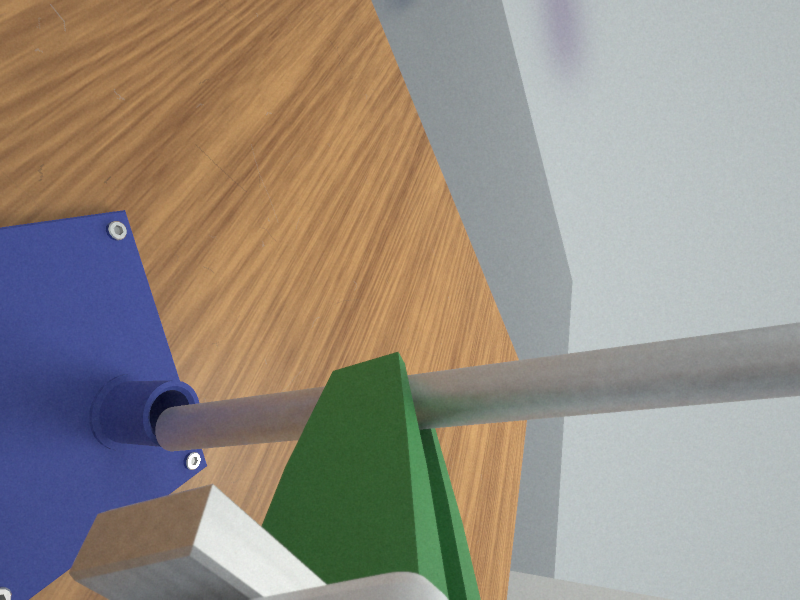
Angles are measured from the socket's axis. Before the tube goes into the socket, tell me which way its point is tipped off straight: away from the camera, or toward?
Toward
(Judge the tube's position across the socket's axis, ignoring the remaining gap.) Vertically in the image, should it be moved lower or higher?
Higher
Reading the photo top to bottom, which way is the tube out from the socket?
Toward the bottom
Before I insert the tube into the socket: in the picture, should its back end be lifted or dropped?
Dropped
